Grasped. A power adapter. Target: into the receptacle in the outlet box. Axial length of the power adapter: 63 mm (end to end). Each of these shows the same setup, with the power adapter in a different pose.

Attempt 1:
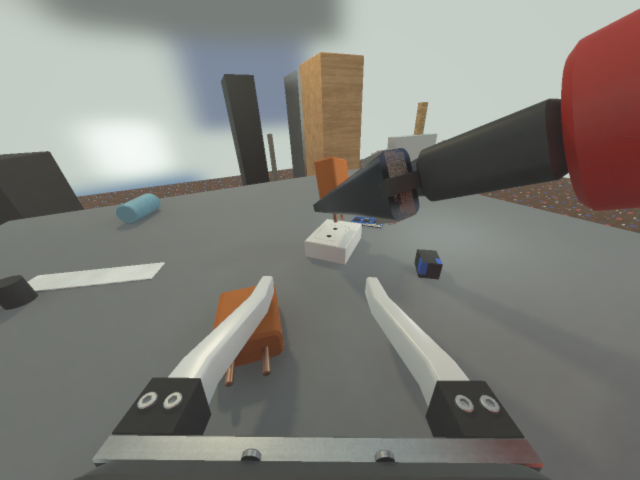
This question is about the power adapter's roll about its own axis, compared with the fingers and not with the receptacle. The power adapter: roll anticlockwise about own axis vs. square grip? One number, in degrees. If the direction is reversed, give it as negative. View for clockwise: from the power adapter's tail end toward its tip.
29

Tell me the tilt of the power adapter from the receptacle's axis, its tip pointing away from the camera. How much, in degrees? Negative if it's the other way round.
-18

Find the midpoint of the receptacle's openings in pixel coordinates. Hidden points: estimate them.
(332, 232)

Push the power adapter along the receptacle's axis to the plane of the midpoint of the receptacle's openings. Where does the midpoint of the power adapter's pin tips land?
(339, 232)

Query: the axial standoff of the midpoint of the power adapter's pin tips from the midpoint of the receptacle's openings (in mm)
13 mm

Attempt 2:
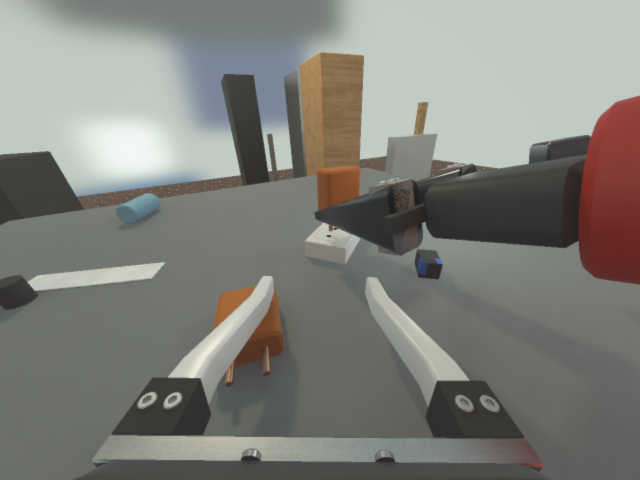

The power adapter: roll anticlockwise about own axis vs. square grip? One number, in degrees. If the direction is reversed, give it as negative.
-6

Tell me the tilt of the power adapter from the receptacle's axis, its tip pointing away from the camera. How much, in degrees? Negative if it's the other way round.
-2

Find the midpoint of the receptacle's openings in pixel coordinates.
(332, 232)

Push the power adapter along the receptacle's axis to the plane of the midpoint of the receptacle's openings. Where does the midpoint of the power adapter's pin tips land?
(338, 233)

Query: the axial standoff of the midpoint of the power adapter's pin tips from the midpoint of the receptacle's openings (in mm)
5 mm

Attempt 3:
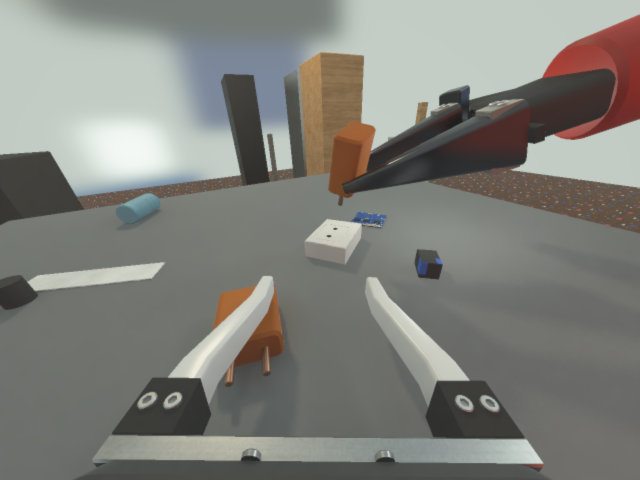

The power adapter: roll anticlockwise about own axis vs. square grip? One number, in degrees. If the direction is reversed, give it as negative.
-23

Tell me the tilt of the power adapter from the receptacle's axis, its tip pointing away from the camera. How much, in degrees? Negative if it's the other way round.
17

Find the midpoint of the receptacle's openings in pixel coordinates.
(332, 232)

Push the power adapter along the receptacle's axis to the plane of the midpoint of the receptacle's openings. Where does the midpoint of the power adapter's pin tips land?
(343, 237)

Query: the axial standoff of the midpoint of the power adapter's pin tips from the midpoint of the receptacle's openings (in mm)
41 mm
